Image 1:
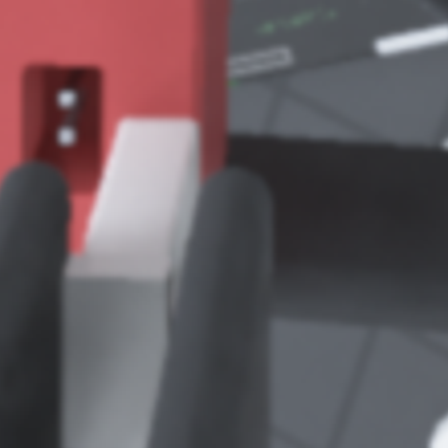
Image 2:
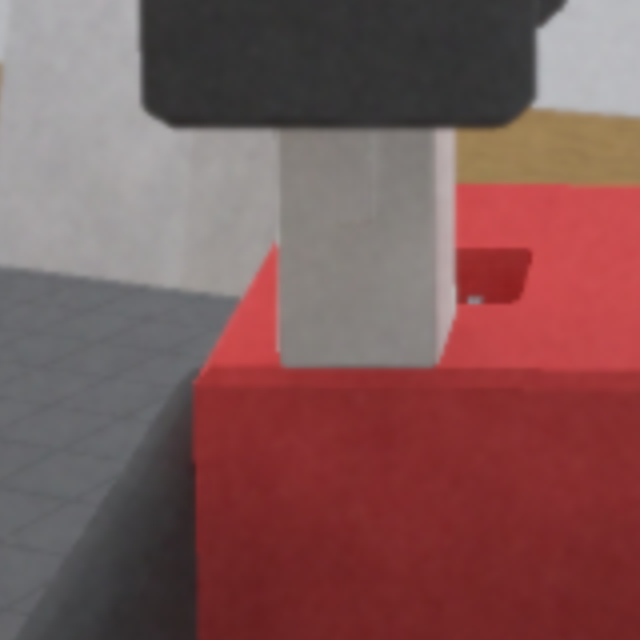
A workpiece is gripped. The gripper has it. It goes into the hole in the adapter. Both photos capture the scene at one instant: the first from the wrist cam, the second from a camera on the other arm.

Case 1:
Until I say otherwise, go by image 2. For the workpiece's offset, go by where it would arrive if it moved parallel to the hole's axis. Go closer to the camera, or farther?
Farther.

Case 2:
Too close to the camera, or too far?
Too close.

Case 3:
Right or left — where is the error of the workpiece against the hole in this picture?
Left

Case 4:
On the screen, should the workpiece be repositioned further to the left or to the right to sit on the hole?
It should be repositioned further to the right.

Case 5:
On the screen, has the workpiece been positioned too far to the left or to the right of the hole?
It has been positioned too far to the left.
